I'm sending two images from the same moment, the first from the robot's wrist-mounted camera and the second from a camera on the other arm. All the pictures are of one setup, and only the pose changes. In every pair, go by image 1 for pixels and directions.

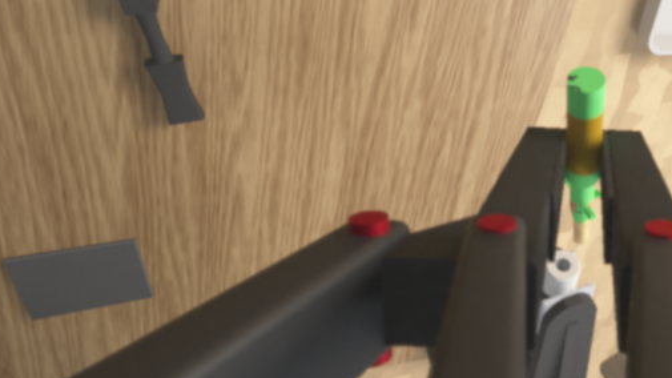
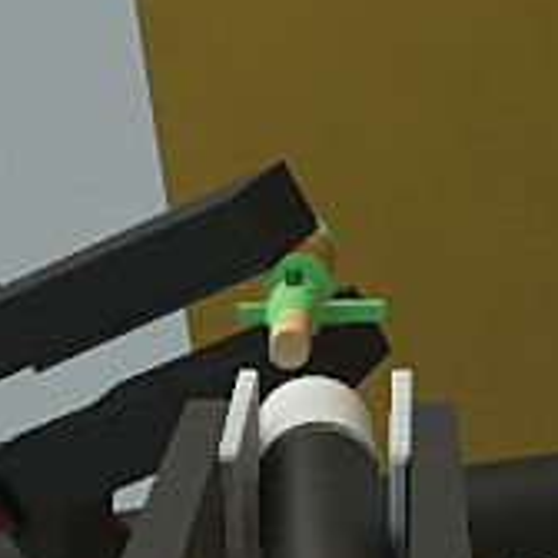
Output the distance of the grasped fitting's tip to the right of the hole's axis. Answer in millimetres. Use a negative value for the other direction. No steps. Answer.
2.1

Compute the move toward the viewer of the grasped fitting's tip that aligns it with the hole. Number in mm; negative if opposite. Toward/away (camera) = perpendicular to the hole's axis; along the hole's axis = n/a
-0.2

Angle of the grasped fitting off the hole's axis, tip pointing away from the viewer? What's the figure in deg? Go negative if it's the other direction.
3

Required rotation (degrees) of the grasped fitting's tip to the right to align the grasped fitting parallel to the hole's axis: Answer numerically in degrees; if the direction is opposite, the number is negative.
-9
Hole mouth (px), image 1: (563, 264)
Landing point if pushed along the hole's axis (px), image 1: (570, 267)

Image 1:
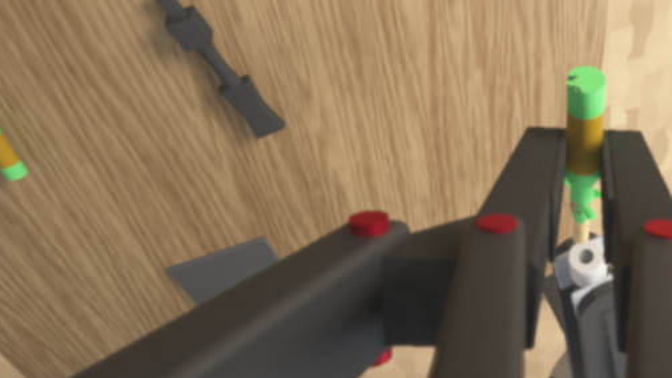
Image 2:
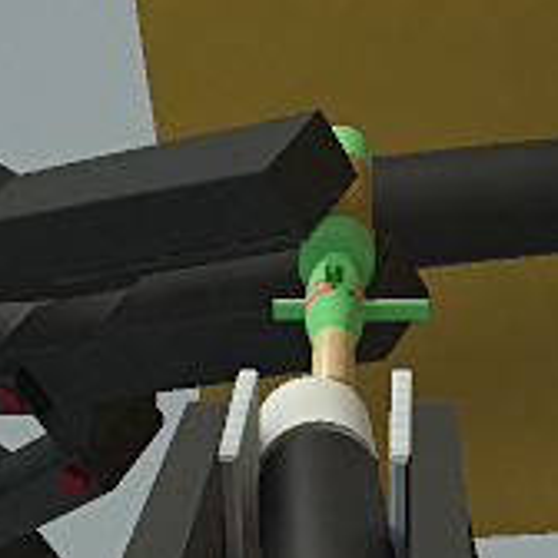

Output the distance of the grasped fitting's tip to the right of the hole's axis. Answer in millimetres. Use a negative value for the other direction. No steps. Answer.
-0.8

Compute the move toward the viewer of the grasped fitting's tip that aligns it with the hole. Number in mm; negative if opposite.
1.9

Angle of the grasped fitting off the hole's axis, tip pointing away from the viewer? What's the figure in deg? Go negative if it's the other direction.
-7

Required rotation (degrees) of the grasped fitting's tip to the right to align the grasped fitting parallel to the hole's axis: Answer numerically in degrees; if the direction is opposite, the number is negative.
6
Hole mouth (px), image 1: (586, 256)
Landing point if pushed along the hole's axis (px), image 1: (582, 250)

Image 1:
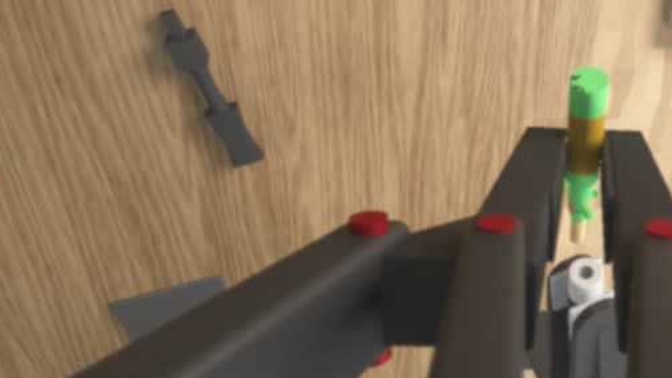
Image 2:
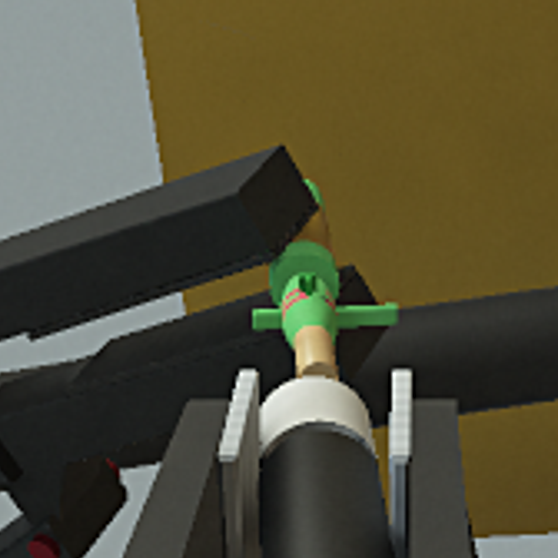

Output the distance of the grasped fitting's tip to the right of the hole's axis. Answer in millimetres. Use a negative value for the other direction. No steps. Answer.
-2.8

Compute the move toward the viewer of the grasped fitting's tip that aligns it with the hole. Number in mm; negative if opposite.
-0.2

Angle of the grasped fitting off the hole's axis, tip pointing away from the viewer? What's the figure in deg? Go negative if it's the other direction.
0

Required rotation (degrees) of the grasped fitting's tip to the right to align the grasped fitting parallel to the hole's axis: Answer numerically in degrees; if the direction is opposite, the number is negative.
1
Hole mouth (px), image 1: (586, 272)
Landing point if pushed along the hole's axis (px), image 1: (575, 272)

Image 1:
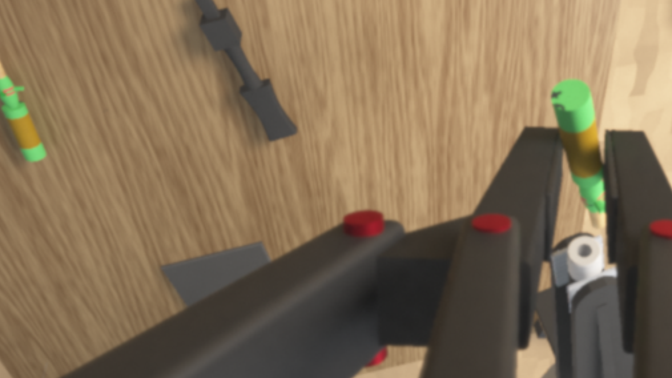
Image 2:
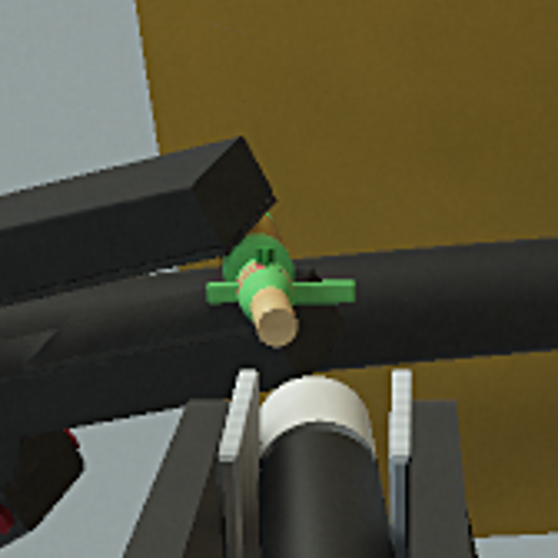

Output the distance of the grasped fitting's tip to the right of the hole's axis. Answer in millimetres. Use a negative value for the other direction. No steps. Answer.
3.8

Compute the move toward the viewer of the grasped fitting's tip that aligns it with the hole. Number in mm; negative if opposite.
-1.0

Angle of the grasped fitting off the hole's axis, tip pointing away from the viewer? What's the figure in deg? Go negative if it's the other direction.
6

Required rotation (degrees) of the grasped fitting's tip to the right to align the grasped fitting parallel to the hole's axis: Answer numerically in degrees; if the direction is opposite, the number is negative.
-6
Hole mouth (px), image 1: (584, 250)
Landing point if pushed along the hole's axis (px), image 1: (598, 253)
